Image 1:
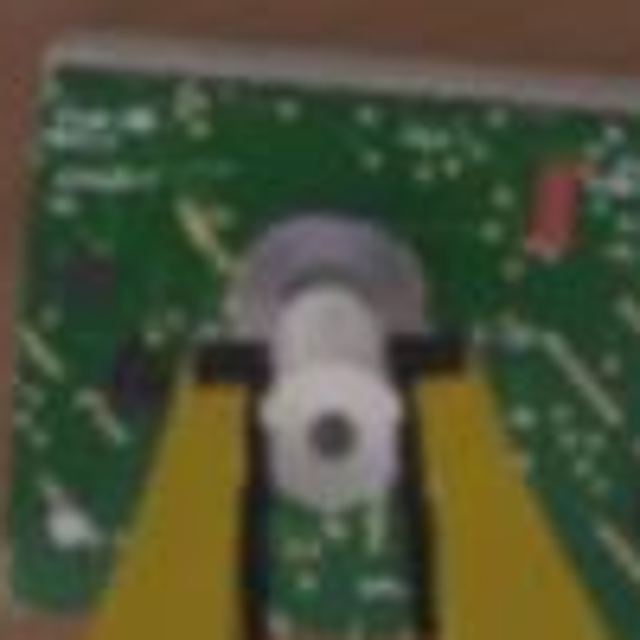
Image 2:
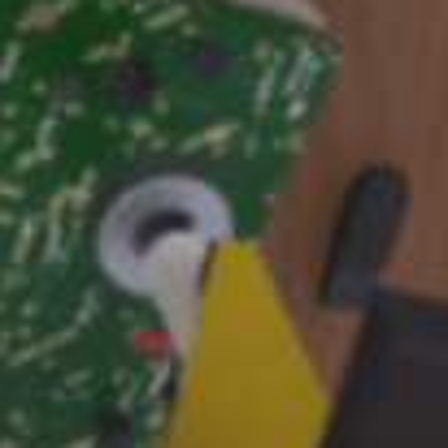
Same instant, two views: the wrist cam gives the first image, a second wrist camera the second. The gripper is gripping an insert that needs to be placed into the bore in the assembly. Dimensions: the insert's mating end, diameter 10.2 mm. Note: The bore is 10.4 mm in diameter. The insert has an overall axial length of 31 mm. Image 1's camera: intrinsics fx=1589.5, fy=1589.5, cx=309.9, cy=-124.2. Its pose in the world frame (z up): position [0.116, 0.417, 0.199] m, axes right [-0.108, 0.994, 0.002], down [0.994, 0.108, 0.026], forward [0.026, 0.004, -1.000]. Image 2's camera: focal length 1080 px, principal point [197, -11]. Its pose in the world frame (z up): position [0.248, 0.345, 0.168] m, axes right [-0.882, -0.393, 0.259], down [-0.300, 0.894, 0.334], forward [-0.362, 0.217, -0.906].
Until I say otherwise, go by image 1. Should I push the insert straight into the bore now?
Yes. It's lined up and straight, so guide it straight in.
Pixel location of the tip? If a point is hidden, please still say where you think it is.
[328, 331]
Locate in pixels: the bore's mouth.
[327, 315]
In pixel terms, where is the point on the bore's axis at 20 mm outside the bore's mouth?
[330, 373]
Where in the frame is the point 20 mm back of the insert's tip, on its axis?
[330, 393]
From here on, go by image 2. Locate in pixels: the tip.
[175, 259]
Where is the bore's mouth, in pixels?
[166, 239]
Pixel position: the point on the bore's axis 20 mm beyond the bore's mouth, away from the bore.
[197, 309]
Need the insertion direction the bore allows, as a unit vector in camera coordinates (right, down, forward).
[-0.26, -0.33, 0.91]
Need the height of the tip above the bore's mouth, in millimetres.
6.1
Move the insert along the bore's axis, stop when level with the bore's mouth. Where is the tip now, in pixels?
[166, 239]
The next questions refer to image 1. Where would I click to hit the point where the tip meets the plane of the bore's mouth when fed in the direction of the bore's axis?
[327, 315]
